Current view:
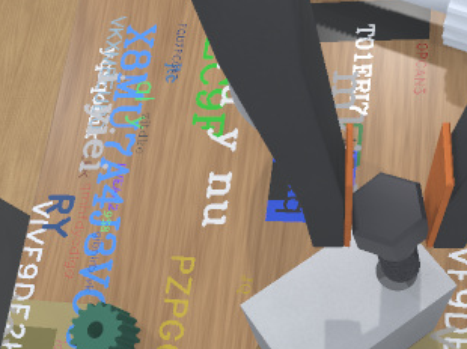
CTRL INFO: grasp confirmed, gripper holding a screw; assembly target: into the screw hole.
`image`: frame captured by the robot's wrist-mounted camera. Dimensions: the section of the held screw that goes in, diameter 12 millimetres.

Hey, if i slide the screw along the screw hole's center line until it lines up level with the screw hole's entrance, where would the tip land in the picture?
(400, 266)
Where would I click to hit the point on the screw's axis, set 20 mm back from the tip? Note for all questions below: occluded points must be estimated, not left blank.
(394, 240)
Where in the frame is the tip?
(401, 265)
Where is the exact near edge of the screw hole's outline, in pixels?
(391, 290)
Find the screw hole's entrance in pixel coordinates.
(396, 271)
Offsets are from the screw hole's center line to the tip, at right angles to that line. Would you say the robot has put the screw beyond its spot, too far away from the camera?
Yes
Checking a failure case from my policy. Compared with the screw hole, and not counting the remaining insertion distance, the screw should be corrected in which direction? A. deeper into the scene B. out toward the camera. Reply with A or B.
B
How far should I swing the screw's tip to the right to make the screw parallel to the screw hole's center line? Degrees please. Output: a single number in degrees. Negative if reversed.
-10
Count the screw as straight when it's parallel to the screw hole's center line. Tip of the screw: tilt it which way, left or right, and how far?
10° to the left
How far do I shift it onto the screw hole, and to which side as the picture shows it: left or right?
0.9 mm to the left
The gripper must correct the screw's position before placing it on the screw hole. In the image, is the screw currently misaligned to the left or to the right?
To the right
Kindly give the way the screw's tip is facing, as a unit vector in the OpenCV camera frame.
[0.26, 0.36, 0.90]
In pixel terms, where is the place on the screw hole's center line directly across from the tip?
(396, 270)
